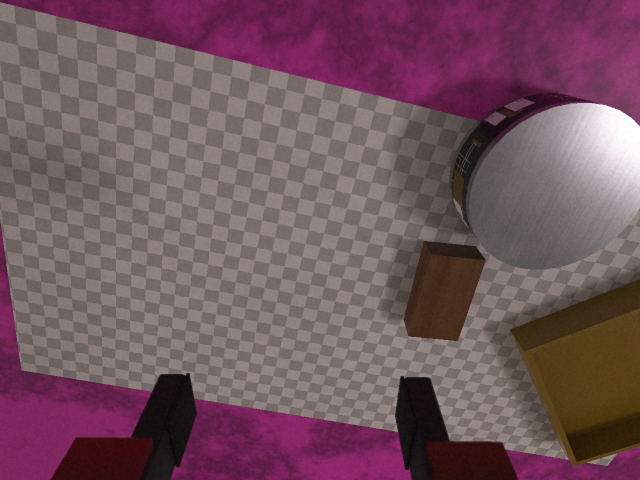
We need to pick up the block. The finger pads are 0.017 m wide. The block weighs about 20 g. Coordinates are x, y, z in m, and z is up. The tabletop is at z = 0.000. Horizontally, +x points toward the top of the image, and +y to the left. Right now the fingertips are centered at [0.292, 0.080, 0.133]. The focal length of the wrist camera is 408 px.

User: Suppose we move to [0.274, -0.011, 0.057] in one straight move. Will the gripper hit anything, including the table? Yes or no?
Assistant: No

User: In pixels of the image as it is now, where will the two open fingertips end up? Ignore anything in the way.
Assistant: [429, 296] and [555, 298]

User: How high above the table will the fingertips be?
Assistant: 0.057 m
